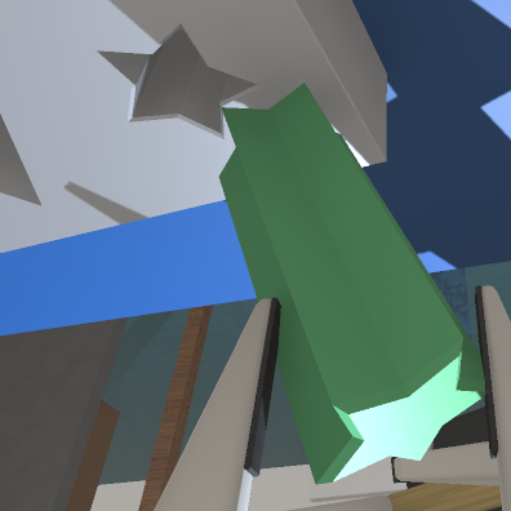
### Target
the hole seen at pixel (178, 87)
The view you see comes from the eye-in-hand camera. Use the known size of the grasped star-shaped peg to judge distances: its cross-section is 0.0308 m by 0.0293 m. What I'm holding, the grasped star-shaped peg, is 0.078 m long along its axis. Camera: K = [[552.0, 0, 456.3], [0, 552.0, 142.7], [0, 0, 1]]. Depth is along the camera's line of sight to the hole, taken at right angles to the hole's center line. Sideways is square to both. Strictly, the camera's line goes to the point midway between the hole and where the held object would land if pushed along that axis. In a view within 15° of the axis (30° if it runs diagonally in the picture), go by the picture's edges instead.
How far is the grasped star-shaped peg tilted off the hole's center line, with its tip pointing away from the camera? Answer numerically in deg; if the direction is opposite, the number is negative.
19
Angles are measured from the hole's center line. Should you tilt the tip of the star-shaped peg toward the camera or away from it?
toward
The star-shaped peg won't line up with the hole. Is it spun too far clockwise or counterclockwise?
It's spun 15° too far clockwise.
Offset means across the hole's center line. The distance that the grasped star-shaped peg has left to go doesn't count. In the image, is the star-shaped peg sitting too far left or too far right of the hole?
Right
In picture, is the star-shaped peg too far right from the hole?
Yes
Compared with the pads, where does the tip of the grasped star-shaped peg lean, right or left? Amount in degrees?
left, 25°
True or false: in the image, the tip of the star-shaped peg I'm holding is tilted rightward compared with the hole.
False
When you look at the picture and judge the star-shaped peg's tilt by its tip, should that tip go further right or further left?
The tip should go further right.
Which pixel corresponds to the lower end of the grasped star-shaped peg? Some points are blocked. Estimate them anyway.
[276, 136]
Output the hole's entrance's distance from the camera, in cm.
14.8 cm
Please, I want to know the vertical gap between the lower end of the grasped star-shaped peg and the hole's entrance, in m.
0.008 m
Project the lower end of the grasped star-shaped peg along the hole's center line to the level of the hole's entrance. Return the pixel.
[280, 113]
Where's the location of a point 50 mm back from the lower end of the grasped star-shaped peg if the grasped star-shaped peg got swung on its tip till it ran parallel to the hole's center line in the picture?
[239, 335]
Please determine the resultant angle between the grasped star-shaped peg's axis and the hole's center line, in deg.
26°
